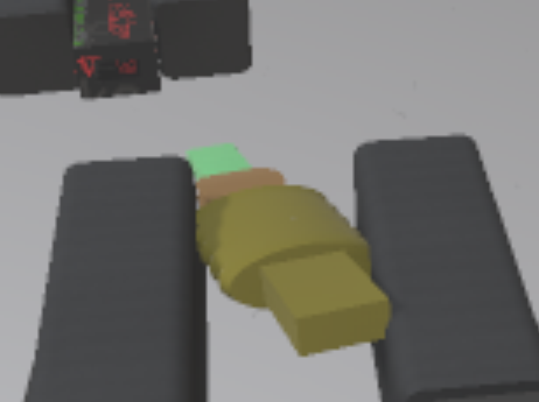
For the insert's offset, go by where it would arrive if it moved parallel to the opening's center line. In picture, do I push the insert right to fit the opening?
No
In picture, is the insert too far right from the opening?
Yes
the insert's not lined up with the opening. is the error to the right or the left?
to the right
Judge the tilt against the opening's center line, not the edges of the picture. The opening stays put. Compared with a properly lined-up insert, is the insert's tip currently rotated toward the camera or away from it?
The tip is rotated 7° away from the camera.
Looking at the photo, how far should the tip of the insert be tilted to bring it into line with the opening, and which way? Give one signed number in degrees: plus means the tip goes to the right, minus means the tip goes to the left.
9°
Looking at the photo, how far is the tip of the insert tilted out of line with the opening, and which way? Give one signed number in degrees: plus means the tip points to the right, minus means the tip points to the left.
-9°
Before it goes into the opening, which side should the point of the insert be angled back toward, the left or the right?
It should be angled back toward the right.
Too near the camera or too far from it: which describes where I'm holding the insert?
Too far from it.
